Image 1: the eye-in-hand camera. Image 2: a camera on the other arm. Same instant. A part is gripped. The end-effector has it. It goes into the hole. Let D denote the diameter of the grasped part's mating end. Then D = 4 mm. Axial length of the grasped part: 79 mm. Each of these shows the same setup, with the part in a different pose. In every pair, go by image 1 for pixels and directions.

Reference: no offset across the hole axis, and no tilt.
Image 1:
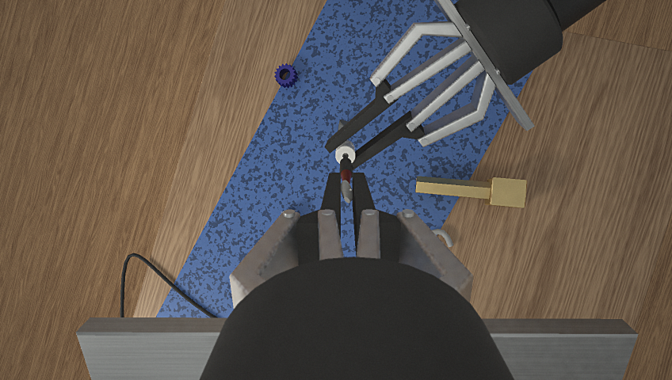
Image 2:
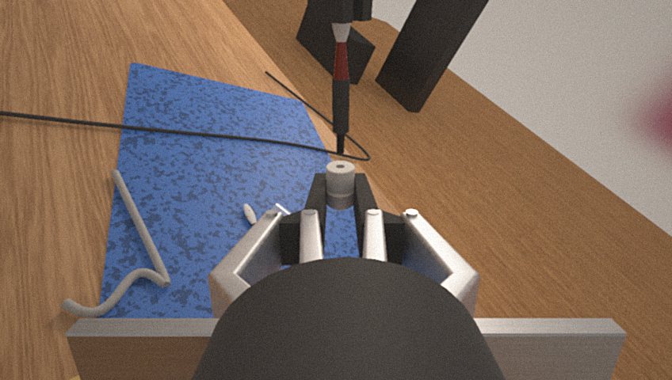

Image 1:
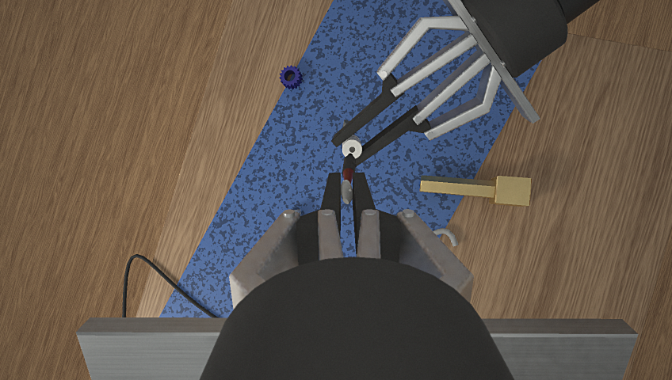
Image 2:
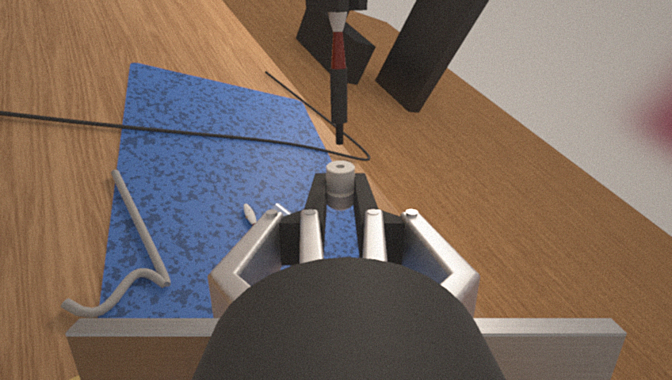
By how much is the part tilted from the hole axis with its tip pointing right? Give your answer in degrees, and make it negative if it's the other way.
3
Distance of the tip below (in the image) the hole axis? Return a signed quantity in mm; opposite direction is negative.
2
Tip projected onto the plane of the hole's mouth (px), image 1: (349, 152)
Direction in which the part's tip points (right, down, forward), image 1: [0.07, -0.38, 0.92]

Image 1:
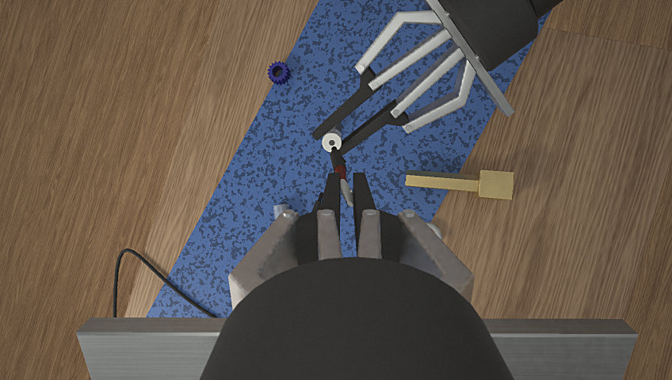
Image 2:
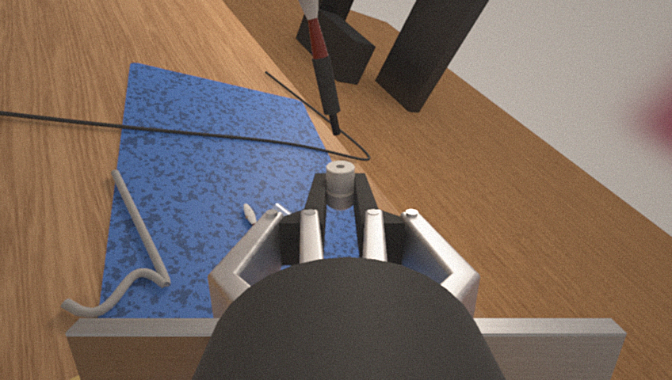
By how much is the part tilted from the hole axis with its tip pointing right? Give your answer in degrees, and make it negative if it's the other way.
-7
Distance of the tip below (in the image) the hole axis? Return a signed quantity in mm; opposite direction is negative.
1
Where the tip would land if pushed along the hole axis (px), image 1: (334, 143)
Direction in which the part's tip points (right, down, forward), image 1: [-0.11, -0.46, 0.88]

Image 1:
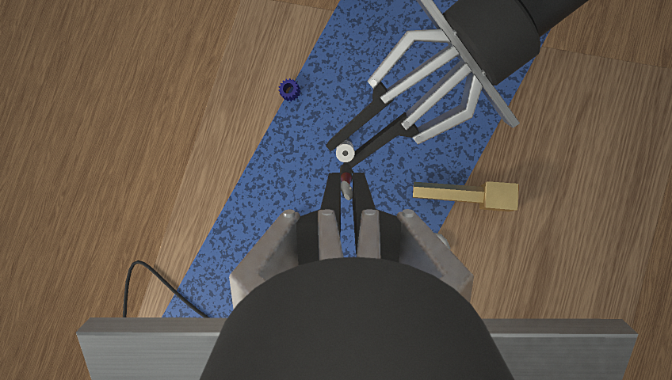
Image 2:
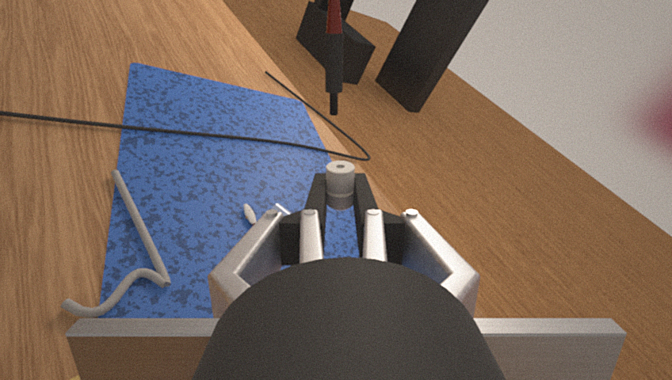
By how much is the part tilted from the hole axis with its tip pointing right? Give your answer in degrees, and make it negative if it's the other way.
0
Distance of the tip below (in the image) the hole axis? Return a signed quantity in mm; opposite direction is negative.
4
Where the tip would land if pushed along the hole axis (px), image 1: (345, 158)
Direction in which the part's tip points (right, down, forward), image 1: [0.02, -0.27, 0.96]
